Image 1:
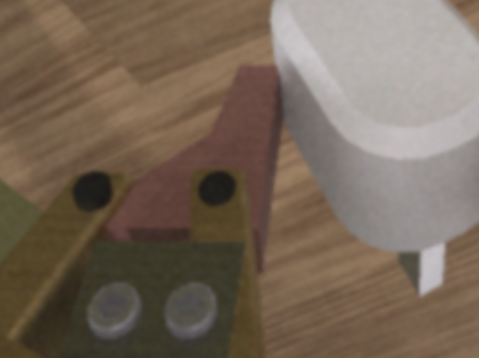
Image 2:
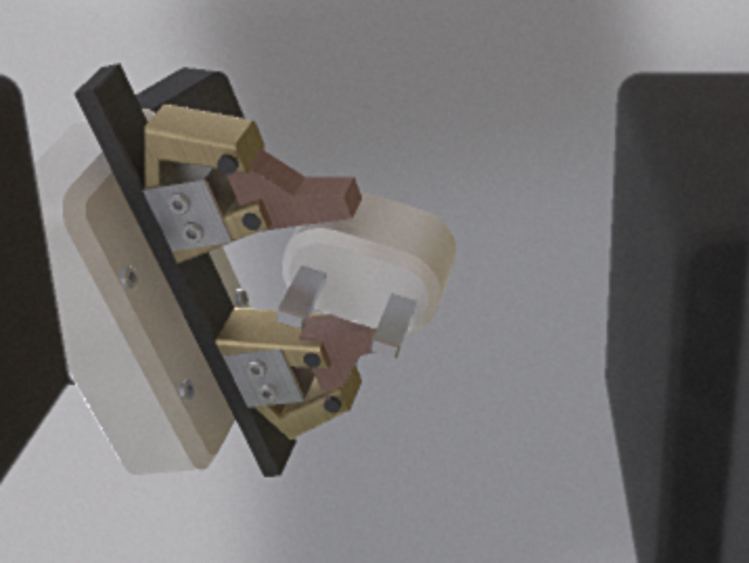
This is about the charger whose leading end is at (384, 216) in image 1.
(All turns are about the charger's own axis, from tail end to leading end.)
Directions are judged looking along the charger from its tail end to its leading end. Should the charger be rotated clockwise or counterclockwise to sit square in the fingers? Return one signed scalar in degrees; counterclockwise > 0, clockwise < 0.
-30
